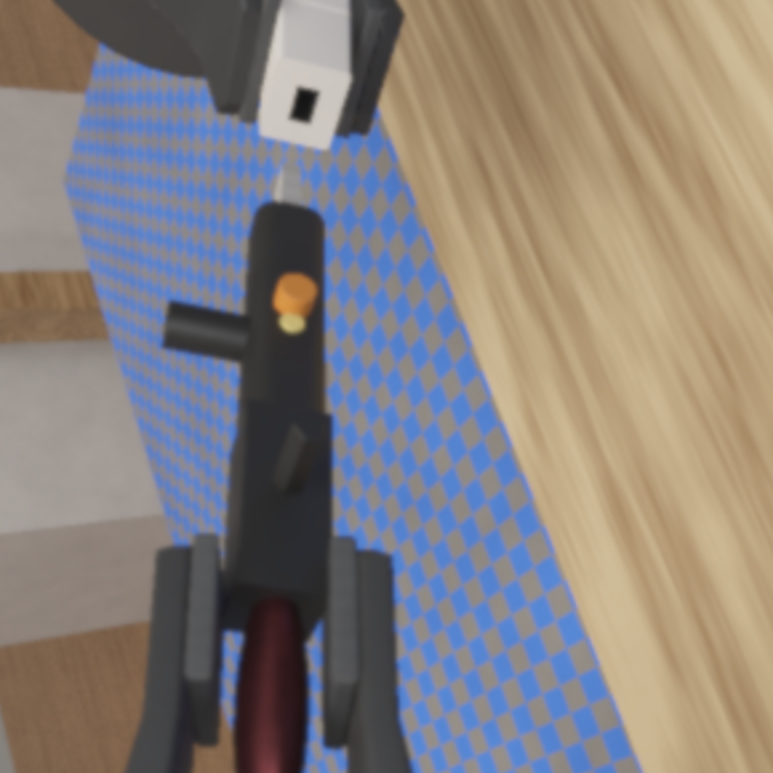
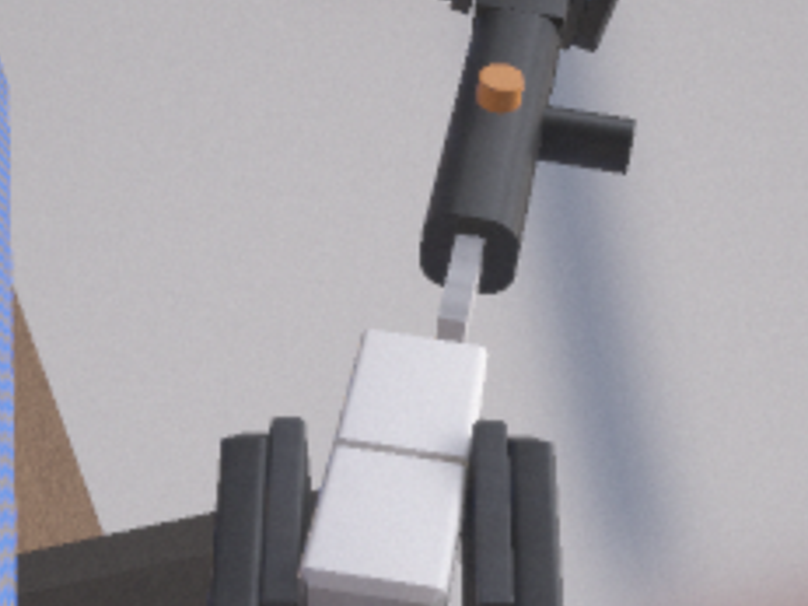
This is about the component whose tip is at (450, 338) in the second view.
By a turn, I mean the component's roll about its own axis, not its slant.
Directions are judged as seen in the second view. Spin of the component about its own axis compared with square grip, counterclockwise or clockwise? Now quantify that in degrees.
counterclockwise, 12 degrees

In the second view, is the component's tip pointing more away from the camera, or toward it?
toward

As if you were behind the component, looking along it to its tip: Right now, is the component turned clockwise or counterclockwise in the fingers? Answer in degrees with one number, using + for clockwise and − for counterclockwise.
12

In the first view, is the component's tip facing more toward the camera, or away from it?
away
